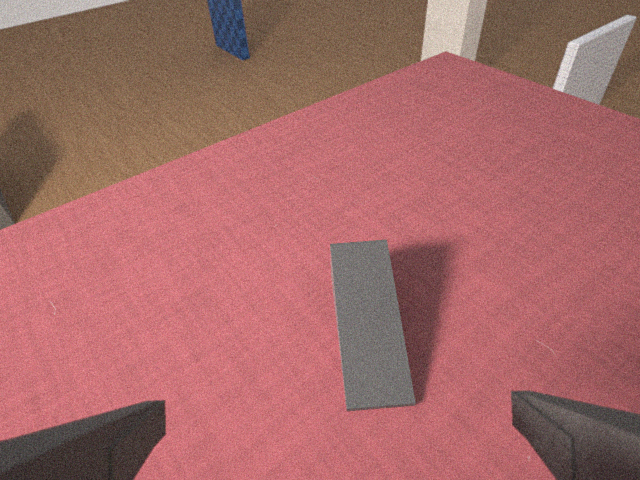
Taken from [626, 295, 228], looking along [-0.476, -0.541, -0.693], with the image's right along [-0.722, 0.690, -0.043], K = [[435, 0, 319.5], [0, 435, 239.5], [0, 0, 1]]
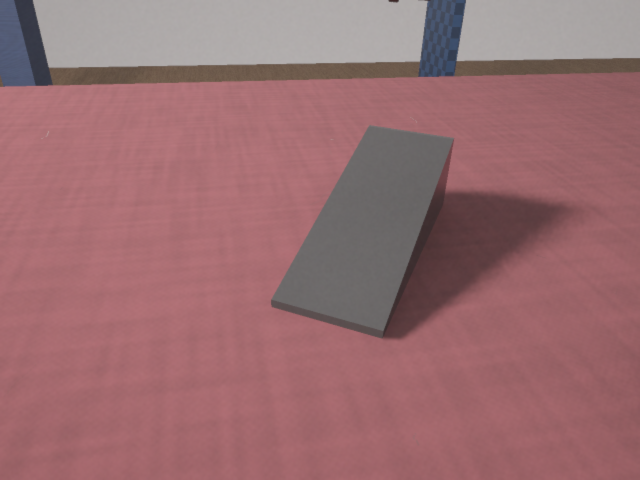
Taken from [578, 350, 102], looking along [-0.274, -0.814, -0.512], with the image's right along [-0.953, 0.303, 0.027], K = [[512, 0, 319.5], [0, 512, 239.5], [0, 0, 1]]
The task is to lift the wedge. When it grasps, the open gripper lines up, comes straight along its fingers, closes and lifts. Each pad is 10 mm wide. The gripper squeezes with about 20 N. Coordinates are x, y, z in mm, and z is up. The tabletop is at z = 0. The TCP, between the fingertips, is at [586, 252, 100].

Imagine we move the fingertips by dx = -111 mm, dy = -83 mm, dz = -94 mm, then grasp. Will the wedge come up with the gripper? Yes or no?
Yes

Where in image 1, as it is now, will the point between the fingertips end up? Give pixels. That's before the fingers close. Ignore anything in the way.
[366, 275]

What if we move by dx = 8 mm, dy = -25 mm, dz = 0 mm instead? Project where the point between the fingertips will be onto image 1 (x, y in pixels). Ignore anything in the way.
[265, 376]

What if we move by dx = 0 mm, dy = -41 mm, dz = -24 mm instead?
[263, 367]

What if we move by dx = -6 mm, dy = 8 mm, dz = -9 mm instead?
[369, 430]

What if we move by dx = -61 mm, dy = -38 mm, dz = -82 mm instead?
[368, 353]

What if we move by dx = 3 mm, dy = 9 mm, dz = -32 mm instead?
[350, 479]

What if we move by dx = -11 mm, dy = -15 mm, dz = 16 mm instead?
[326, 331]

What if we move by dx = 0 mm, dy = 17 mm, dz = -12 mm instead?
[377, 468]
